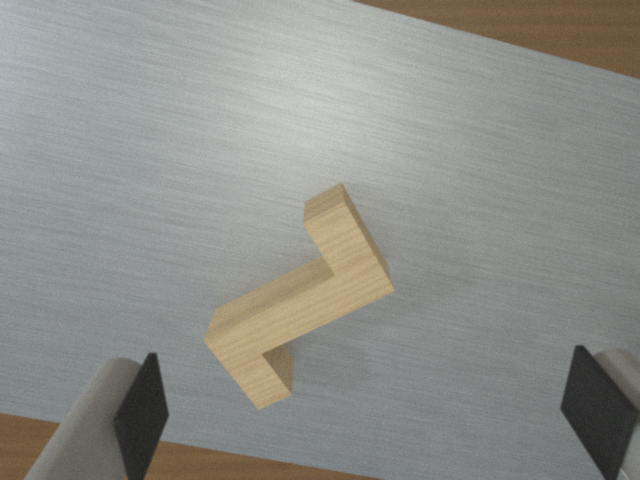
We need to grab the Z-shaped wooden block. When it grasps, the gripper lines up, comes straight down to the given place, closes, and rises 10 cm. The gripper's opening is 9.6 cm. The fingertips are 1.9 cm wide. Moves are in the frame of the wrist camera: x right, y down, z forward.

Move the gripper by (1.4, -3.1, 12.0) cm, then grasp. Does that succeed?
Yes.

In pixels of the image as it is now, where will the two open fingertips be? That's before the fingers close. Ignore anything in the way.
(272, 246) and (466, 242)

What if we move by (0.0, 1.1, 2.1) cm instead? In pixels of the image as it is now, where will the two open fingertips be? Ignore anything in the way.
(188, 400) and (527, 395)

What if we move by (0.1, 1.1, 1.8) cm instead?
(188, 404) and (534, 398)
